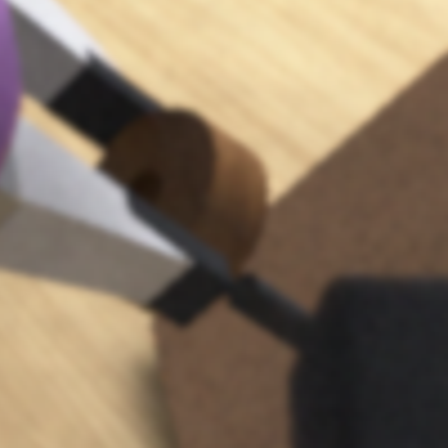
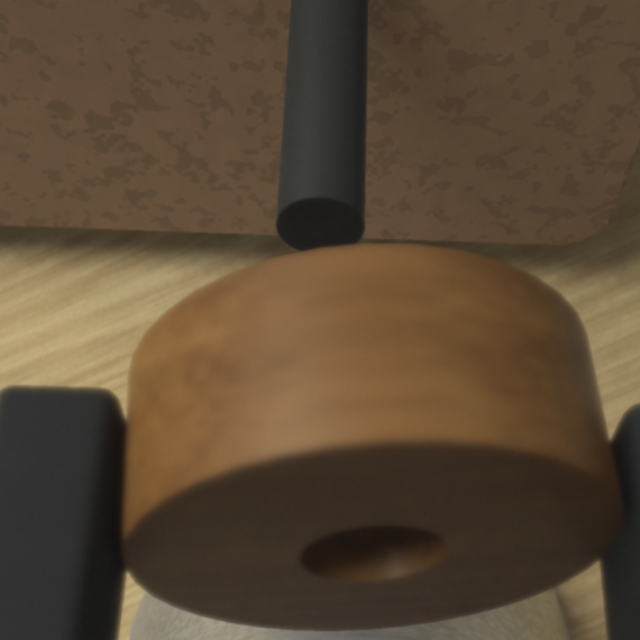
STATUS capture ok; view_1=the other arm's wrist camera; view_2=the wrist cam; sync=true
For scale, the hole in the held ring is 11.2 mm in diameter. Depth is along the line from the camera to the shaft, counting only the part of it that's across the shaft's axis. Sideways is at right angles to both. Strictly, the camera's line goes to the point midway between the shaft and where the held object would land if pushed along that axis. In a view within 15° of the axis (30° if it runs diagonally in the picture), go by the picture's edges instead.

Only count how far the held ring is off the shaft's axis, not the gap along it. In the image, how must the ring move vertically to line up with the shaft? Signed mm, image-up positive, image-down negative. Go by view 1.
-5 mm
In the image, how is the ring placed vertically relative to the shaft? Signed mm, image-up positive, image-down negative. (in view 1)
+5 mm
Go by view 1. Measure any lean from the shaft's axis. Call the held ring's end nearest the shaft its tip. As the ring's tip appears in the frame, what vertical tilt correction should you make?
Tip tilted down
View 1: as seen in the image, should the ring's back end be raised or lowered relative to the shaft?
it should be raised.
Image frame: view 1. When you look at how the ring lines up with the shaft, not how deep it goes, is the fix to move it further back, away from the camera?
Yes
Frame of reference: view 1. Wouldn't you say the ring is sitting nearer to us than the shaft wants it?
Yes
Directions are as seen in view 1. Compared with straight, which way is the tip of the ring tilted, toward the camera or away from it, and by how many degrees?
Away from the camera, 5°
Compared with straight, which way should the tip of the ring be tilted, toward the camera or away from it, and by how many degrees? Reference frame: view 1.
Toward the camera, 5°
